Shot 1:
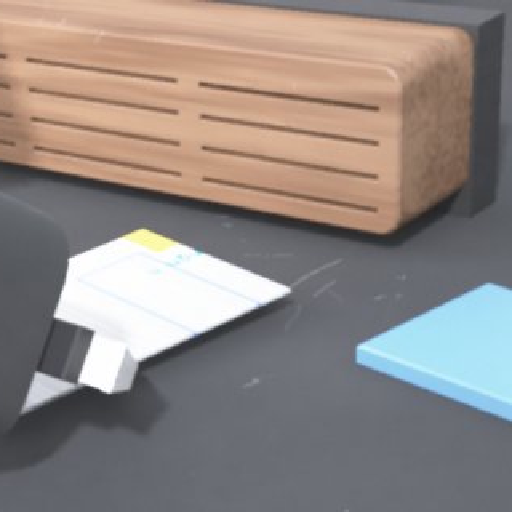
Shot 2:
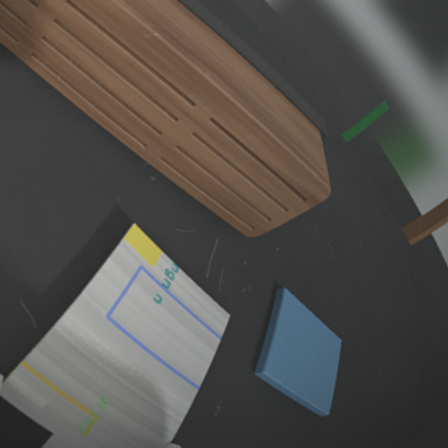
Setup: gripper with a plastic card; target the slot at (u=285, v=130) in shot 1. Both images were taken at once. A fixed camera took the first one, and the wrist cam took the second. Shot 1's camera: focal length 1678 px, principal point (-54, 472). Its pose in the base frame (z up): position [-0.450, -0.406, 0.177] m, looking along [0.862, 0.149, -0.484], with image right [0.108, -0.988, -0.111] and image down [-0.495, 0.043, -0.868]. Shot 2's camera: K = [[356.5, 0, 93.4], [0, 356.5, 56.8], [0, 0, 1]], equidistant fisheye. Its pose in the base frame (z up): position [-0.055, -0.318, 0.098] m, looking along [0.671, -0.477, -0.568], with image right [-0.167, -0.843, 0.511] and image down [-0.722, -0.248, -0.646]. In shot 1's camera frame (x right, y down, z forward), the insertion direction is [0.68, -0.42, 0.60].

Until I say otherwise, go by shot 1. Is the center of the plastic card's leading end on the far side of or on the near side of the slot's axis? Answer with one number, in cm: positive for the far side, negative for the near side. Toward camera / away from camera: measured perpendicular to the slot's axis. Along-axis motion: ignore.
1.24
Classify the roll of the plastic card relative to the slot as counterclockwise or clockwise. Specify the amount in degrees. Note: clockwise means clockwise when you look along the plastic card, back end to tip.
Clockwise, 2°
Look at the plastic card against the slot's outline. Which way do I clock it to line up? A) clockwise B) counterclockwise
B
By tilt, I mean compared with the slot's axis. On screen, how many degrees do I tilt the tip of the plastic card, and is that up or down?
6°, up
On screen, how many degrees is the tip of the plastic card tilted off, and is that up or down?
6°, down
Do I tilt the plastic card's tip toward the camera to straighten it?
No.
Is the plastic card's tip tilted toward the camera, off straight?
Yes.
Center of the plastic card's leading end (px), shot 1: (213, 259)
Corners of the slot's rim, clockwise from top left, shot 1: (202, 115), (375, 141), (375, 147), (202, 120)
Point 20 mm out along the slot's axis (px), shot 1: (241, 154)
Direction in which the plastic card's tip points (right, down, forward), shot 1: [0.81, -0.37, 0.46]
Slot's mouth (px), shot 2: (244, 176)
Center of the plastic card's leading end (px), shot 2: (185, 274)
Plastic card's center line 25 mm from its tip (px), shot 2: (154, 331)
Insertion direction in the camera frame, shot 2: [0.37, -0.43, 0.82]
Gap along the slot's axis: 3.44 cm
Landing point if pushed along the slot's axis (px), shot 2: (202, 203)
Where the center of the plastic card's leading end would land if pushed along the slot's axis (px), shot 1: (288, 215)
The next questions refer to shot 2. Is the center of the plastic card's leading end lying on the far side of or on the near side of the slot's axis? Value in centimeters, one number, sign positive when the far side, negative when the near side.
1.81
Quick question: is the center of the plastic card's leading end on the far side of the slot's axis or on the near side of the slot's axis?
Far side
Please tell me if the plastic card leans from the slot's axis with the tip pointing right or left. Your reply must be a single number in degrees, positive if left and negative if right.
-9
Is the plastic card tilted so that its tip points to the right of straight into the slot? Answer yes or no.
yes
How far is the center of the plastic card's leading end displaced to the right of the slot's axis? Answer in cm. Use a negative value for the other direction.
-1.50
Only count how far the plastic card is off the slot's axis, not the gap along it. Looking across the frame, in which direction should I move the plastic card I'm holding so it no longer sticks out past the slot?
To the right.
